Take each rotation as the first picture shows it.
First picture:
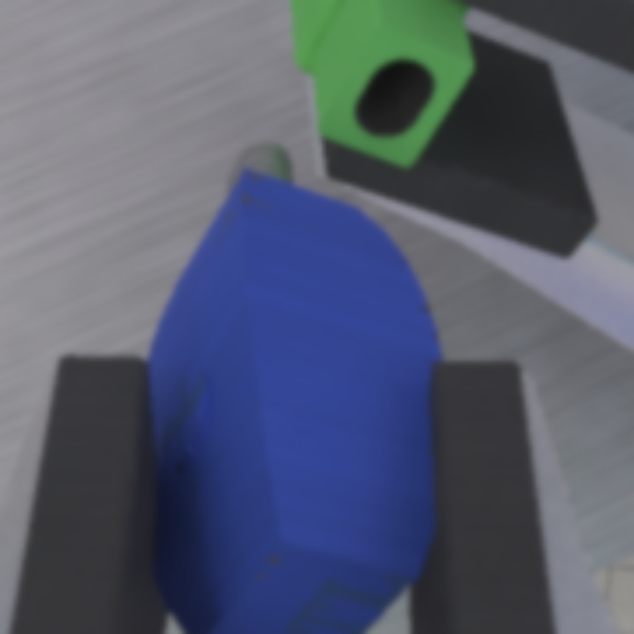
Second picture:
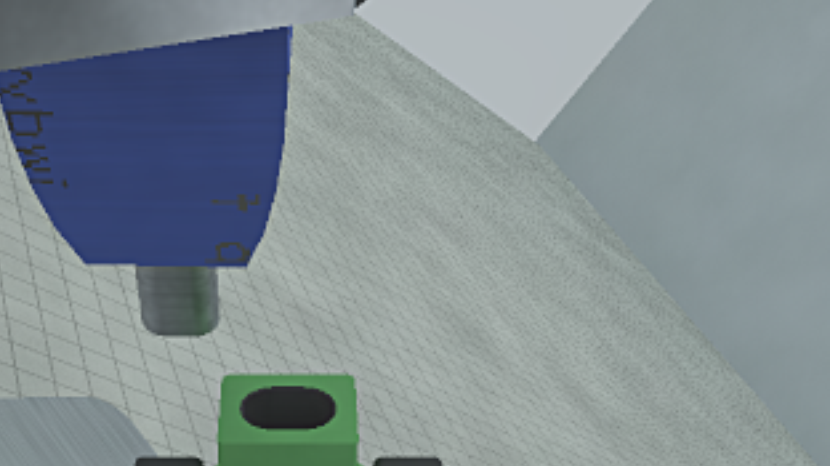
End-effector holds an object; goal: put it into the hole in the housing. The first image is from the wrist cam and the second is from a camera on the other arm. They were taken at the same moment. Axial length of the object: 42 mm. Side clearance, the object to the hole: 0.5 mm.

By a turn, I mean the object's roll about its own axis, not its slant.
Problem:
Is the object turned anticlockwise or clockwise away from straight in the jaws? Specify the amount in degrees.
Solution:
27° clockwise
